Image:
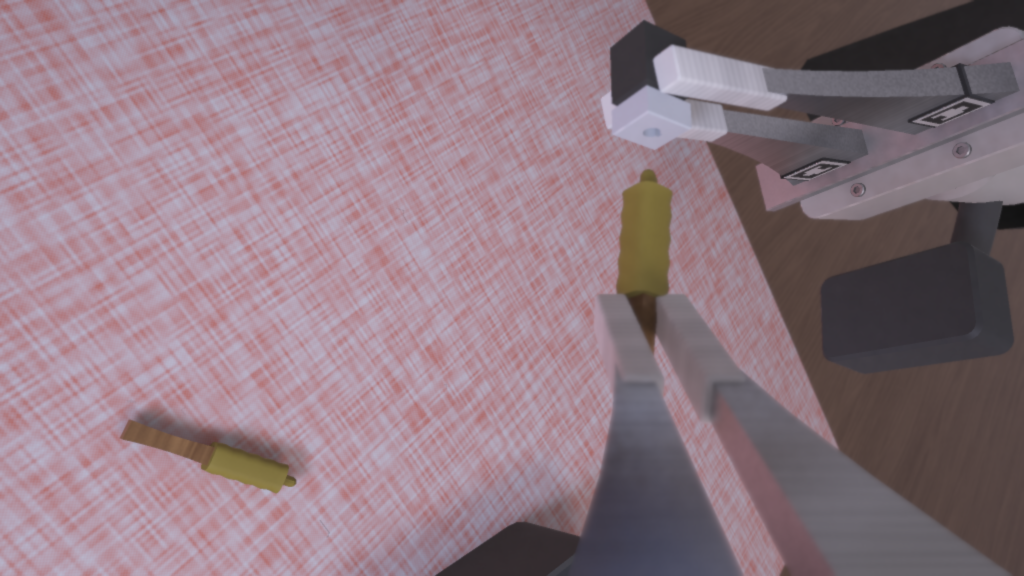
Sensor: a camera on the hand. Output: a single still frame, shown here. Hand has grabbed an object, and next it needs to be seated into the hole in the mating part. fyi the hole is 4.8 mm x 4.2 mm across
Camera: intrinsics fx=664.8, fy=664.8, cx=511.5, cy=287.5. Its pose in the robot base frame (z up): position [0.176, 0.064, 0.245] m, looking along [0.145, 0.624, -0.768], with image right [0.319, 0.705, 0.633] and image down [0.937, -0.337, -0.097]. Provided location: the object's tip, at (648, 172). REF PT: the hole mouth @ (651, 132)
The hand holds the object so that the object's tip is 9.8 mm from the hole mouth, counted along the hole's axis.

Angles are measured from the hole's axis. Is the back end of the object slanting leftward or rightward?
It slants leftward.
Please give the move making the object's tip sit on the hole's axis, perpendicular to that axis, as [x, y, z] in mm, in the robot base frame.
[-0.1, 0.2, 1.4]
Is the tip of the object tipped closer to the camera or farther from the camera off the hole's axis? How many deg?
Farther, 5°
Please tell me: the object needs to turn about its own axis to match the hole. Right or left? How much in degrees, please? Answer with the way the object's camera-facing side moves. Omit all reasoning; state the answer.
0°
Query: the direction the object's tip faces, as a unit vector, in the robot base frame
[-0.78, 0.61, -0.10]
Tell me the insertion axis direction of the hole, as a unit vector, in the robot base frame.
[-0.85, 0.52, -0.12]
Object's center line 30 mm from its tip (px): (642, 291)
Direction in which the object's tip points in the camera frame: [0.12, -0.93, 0.35]
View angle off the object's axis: 59°
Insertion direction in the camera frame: [0.02, -0.96, 0.29]
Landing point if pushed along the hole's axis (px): (646, 134)
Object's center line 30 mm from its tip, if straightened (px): (653, 295)
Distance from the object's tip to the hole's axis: 1.4 mm
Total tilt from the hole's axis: 7°
